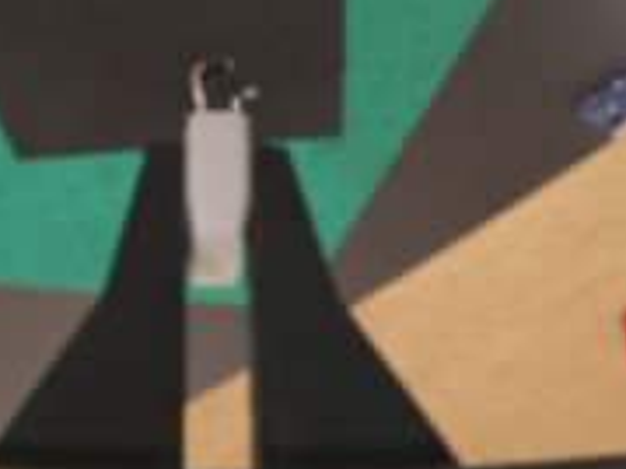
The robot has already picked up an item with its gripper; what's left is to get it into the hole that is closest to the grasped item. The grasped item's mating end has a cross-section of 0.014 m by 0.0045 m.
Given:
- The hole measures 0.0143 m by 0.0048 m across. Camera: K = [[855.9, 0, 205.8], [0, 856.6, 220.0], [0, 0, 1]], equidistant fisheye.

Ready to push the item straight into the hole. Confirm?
No. Roll the item 8° counterclockwise, as seen from its rear end. Then slide it straight in.
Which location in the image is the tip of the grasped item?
x=215, y=101
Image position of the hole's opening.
x=215, y=93
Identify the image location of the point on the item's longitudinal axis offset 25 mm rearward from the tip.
x=216, y=245
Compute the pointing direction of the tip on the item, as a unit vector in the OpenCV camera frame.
[0.00, -0.86, 0.51]
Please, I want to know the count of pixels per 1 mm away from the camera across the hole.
4.2
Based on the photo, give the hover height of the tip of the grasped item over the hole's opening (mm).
2 mm
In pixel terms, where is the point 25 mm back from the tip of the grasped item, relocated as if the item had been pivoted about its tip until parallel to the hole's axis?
x=218, y=244
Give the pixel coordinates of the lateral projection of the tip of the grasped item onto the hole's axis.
x=215, y=101
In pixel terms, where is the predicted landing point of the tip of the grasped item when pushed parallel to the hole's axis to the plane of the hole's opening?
x=215, y=93
